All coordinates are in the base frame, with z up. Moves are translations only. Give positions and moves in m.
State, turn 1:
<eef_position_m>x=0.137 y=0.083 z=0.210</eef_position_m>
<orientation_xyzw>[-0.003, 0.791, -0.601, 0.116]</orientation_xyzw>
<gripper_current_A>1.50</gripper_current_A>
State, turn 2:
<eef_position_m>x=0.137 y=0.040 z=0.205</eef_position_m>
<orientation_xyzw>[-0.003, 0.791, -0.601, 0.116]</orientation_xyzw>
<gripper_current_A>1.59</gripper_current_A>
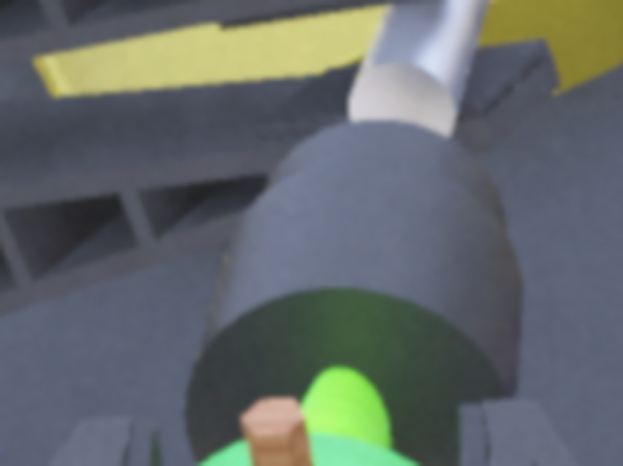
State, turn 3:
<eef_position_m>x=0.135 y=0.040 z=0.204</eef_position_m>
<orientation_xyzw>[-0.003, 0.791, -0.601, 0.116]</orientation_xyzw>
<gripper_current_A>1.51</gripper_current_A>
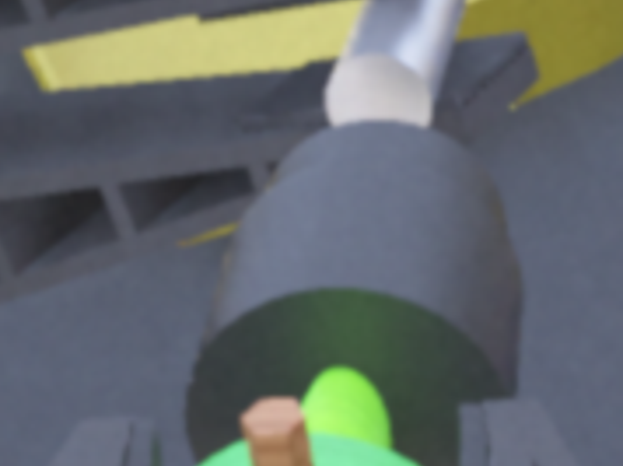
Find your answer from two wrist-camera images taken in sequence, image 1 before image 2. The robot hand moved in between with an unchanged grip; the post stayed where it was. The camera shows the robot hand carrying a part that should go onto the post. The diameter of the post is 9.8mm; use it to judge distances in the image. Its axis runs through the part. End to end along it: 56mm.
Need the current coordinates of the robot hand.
x=0.135 y=0.040 z=0.204
